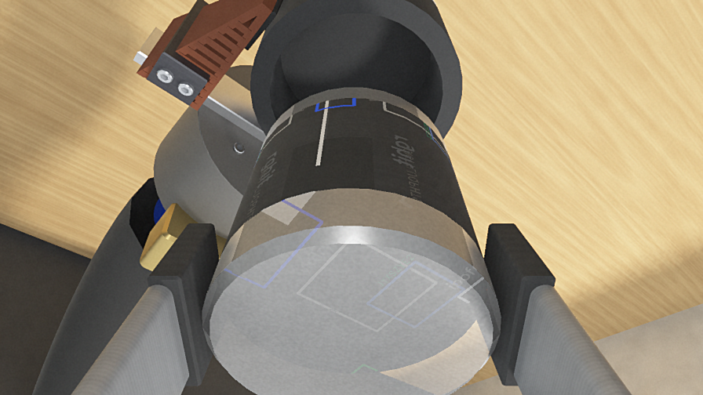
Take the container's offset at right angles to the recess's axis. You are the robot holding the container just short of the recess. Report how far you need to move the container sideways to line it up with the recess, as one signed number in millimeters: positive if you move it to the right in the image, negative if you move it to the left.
+1.0 mm

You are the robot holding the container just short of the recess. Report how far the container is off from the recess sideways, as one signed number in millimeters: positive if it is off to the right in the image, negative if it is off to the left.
-1.0 mm

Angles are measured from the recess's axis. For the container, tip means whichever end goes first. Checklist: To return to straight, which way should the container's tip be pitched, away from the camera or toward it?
The tip should be pitched 7° toward the camera.

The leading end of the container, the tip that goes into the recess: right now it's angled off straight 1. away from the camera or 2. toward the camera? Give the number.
1

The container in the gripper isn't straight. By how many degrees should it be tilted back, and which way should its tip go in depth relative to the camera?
7°, tip toward the camera

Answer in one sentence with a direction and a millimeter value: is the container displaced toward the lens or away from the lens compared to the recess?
It is displaced 9.1 mm away from the lens.
